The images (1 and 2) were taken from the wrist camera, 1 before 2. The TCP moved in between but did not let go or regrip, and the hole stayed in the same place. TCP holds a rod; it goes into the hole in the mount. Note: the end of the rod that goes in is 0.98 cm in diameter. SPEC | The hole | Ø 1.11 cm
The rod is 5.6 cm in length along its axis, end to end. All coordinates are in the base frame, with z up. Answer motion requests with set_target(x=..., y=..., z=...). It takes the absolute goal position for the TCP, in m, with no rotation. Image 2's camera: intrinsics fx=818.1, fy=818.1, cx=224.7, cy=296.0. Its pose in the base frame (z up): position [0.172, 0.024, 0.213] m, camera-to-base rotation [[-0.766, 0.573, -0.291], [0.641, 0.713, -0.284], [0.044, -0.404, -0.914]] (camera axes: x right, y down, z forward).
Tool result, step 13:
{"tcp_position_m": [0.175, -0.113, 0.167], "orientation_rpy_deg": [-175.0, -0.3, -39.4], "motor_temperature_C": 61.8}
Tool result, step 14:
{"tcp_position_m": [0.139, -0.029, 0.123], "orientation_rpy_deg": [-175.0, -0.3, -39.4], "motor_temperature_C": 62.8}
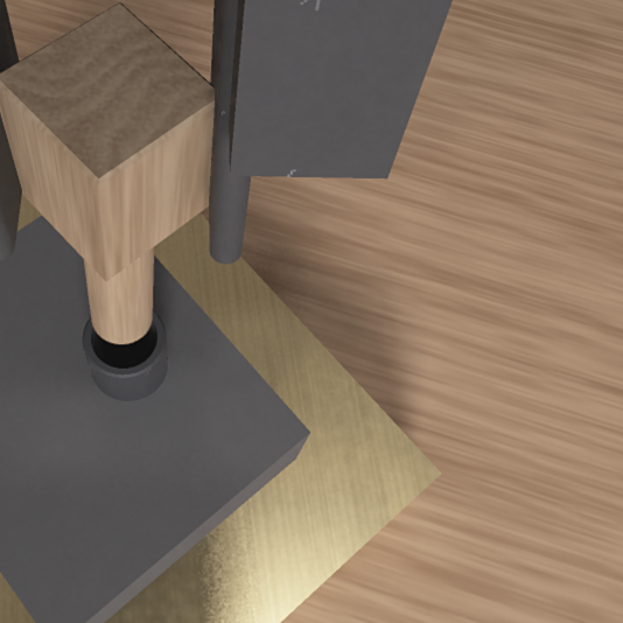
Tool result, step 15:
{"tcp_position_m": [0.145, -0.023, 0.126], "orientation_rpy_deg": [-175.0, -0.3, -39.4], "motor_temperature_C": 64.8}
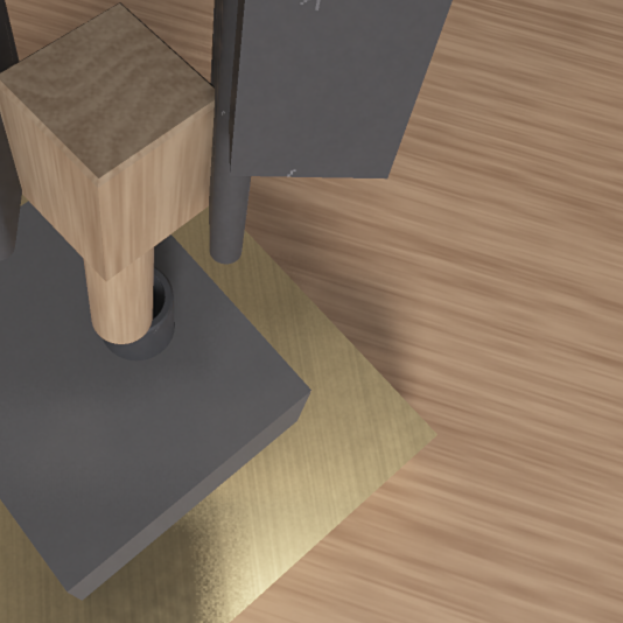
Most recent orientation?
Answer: [-175.0, -0.3, -39.4]

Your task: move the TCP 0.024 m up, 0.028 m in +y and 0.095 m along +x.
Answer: set_target(x=0.240, y=0.005, z=0.150)
